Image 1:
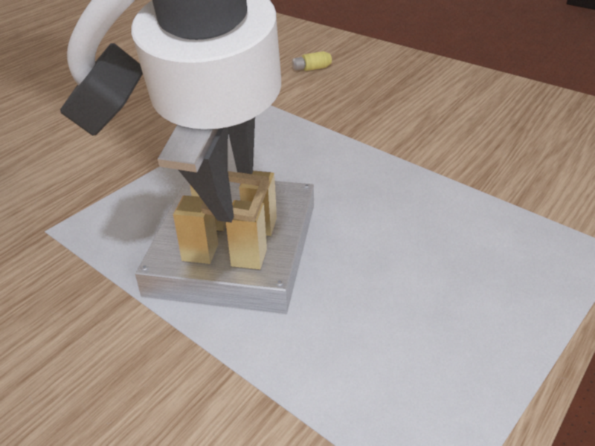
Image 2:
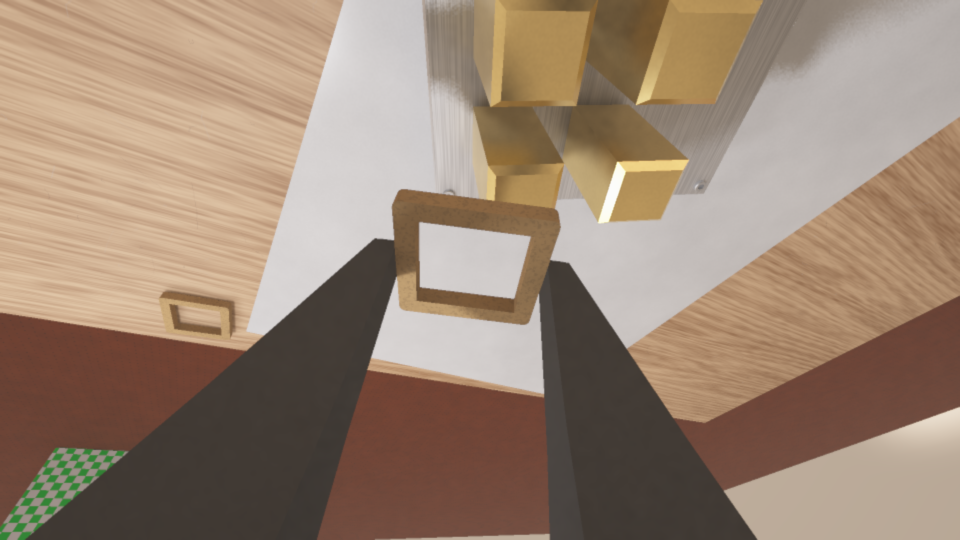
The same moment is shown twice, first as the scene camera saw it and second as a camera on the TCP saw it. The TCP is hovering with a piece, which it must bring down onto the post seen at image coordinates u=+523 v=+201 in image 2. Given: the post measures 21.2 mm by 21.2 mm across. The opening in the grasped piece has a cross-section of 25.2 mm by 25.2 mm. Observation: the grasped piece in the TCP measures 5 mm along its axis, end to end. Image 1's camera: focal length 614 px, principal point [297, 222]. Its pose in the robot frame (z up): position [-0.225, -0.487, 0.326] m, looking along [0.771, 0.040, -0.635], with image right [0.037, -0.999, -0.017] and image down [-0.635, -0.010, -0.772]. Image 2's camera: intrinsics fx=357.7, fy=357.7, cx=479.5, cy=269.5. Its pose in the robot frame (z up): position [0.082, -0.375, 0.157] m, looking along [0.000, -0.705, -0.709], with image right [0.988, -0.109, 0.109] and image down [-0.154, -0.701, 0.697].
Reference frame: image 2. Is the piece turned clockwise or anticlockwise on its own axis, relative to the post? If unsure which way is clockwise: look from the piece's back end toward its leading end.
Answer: Clockwise
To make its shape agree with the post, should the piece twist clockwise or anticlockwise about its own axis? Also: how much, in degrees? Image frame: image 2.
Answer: Anticlockwise, 5°
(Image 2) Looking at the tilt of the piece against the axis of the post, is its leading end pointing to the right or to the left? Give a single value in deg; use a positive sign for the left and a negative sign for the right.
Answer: -10
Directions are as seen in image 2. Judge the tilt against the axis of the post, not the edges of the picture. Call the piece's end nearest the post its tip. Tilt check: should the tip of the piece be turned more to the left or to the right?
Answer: left
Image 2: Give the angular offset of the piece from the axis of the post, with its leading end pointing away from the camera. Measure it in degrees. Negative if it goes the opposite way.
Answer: +3
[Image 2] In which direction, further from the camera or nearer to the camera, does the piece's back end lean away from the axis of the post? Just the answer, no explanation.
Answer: Nearer
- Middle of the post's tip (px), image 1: [244, 208]
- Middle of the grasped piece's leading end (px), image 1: [236, 197]
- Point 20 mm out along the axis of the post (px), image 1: [242, 184]
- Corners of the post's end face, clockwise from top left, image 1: [235, 199], [260, 202], [254, 217], [229, 215]
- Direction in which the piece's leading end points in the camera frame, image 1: [0.05, 0.65, 0.76]
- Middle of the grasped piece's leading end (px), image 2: [471, 258]
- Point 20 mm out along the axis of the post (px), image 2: [539, 246]
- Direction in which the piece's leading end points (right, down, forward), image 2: [0.07, -0.69, 0.72]
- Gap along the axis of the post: 22.1 mm
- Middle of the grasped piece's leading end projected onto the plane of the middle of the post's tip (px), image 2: [464, 205]
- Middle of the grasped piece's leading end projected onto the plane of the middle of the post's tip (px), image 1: [239, 224]
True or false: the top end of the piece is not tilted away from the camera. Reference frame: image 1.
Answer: True
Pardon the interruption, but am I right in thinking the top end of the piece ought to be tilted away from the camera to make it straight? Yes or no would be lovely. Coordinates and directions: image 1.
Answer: Yes
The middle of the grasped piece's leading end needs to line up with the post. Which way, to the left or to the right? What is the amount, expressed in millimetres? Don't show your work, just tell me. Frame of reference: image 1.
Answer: Right, 4.5 mm
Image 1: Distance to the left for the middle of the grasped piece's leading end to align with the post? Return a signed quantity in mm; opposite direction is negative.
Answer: -4.5
